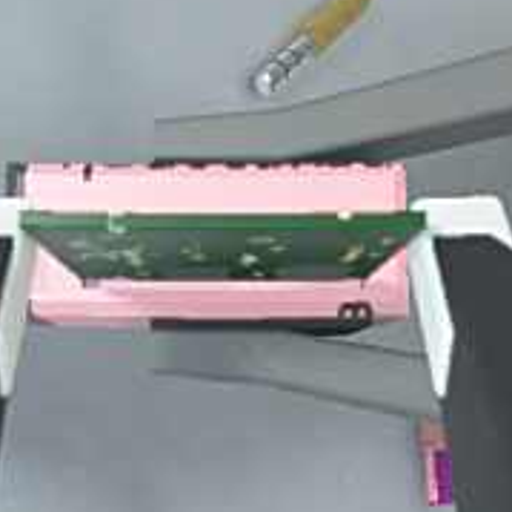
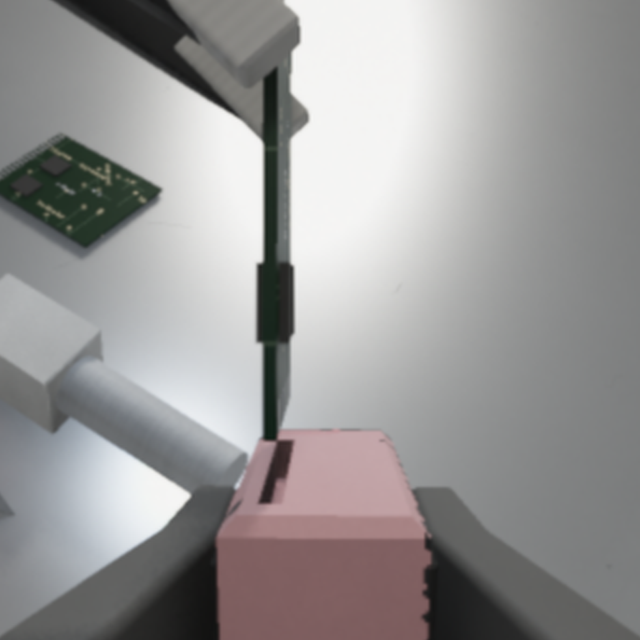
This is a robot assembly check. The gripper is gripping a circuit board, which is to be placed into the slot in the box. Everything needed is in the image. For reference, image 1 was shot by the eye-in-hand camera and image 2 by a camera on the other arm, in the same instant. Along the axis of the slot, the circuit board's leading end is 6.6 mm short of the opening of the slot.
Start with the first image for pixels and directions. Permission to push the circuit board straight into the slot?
Yes. It's lined up and straight, so guide it straight in.
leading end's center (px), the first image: [223, 275]
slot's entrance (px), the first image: [223, 280]
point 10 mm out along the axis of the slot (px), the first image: [223, 273]
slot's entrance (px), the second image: [279, 466]
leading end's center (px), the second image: [279, 415]
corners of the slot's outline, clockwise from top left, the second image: [277, 439], [294, 439], [282, 504], [257, 503]
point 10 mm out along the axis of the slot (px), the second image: [279, 387]
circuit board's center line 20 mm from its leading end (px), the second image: [279, 254]
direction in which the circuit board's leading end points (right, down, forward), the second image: [0.00, 0.98, 0.20]
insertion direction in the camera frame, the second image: [0.00, 0.98, 0.20]
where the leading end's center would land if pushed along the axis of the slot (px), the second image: [279, 466]
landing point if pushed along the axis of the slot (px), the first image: [223, 280]
